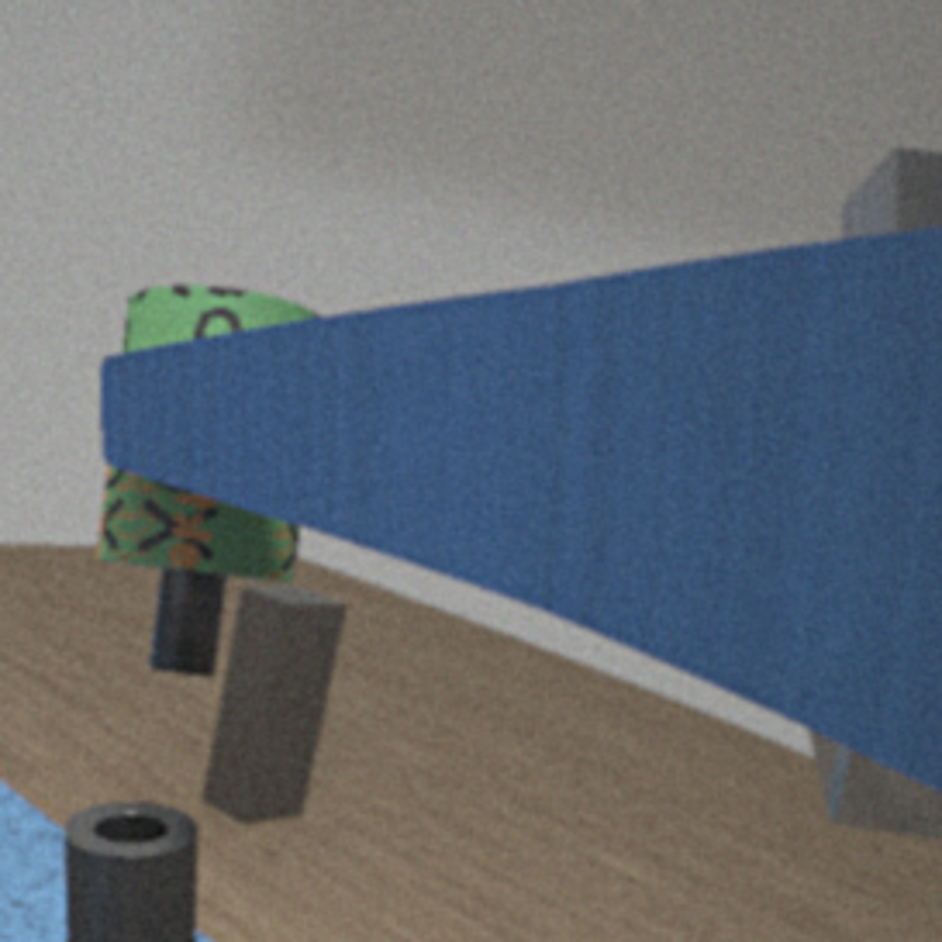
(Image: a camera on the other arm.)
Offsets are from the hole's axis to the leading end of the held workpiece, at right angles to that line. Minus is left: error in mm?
4.0 mm
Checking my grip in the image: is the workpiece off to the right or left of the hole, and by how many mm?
Right, 4.0 mm
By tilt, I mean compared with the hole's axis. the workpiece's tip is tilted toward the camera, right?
yes
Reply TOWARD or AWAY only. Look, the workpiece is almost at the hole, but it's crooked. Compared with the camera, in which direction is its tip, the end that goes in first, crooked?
TOWARD
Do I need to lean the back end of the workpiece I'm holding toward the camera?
Yes.
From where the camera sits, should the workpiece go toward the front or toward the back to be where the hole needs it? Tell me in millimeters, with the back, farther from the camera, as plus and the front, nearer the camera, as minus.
-2.2 mm
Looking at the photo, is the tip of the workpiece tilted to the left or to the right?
To the left.
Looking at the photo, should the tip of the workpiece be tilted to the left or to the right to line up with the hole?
To the right.
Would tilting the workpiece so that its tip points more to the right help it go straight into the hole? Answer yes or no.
yes
